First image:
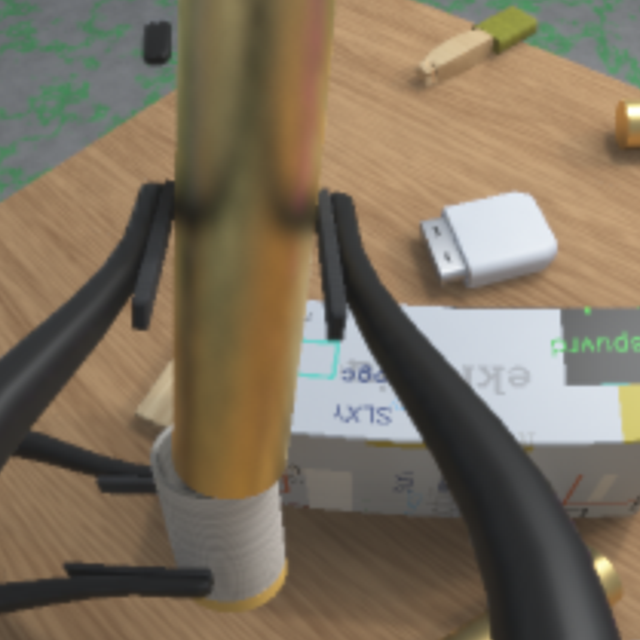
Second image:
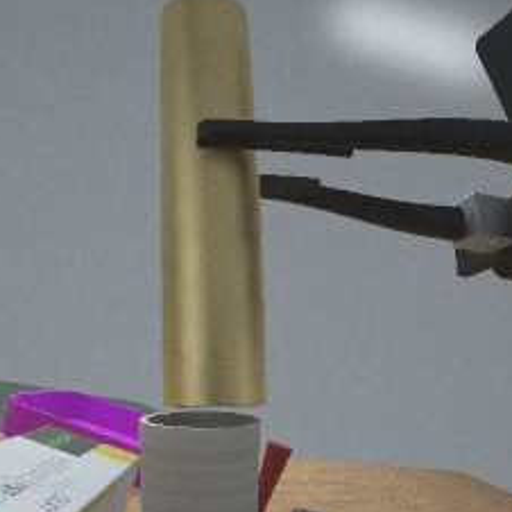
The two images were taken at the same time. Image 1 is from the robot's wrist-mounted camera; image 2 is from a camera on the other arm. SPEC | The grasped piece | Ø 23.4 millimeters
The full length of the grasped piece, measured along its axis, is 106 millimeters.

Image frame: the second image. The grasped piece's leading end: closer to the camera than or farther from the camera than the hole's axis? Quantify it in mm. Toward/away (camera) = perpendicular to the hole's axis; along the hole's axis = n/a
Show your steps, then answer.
The second image: tip at (215, 406), hole at (200, 419)
The first image: tip at (229, 457), hole at (212, 452)
Let g be the gap along the axis, d the offset away from the second image's camera, and s the offset to the right in the second image
s ≈ 3.3 mm
In the second image it looks 2.9 mm out along the axis: 0.99 g + 0.15 d = 2.9
In the first image it looks 3.3 mm across the axis (right is positive): 0.96 d - 0.29 s = 3.3
Solving: g = 2.3 mm, d = 4.4 mm
So: 4.4 mm farther
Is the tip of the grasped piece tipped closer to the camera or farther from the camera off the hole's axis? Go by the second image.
closer
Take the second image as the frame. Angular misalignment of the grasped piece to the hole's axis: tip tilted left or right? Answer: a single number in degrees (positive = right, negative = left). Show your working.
Tip at (215, 406)
50 mm back along its center line: (210, 196)
If it were straight, that would be at (215, 186)
The difference has a component of 5.1 px left
At about 4.35 px/mm, that's 5.1 / 4.35 = 1.2 mm
Its back end leans asin(1.2 / 50) = 1° that way, so its tip points right
So: 1
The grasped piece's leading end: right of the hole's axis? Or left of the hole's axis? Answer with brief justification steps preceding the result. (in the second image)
Tip at (215, 406), hole at (200, 419)
Gap along the axis ≈ 2.3 mm
Pushed straight in, it lands at (214, 416)
Its miss has a component of 14.7 px right
Scale that way ≈ 4.5 px/mm
Offset = 14.7 / 4.5 = 3.3 mm
So: right
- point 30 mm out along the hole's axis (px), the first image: (194, 346)
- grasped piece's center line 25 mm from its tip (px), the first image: (235, 368)
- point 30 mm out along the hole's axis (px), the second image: (200, 280)
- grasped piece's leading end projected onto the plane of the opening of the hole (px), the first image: (230, 464)
